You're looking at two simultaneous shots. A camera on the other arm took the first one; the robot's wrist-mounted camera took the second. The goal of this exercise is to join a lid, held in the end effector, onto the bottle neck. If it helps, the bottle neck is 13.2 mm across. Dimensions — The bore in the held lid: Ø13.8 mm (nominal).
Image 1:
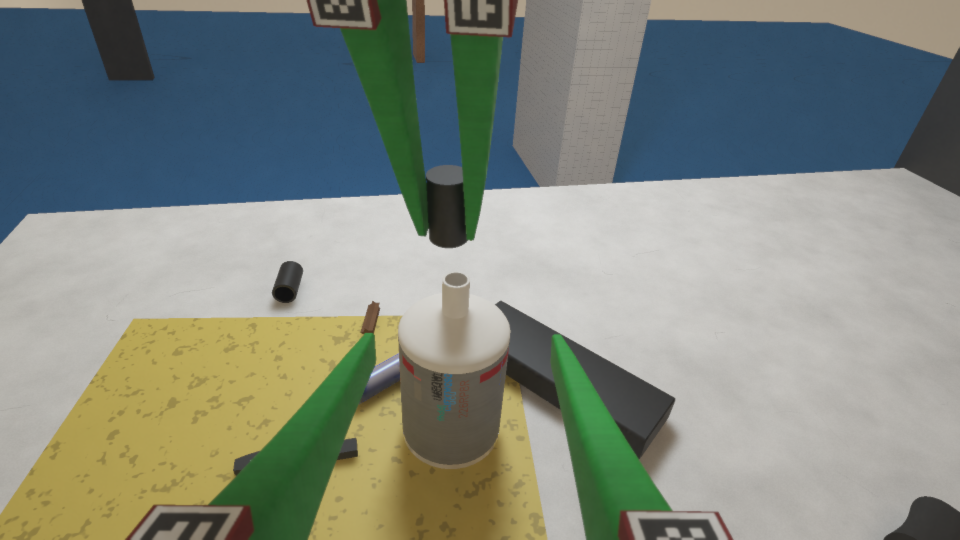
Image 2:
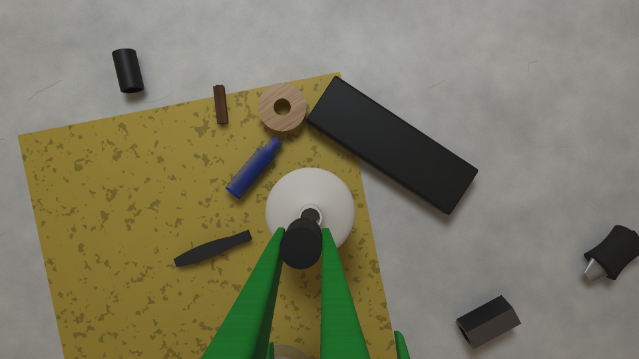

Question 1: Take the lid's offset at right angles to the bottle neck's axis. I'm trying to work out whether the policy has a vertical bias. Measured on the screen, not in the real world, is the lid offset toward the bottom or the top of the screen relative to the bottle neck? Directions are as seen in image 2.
Bottom
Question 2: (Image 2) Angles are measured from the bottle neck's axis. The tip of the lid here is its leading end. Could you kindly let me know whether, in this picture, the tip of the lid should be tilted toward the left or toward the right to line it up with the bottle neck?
The tip should be tilted toward the left.
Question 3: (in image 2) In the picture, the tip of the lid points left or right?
right
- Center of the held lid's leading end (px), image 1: (449, 237)
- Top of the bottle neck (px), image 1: (456, 279)
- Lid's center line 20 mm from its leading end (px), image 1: (448, 196)
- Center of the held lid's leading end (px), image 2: (304, 235)
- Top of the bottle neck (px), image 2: (310, 217)
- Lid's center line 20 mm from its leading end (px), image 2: (301, 243)
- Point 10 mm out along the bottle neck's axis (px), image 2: (310, 219)
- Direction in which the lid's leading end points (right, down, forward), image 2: [0.01, -0.03, 1.00]
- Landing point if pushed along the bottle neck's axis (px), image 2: (304, 228)
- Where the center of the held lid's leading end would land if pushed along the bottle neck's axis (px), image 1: (448, 285)
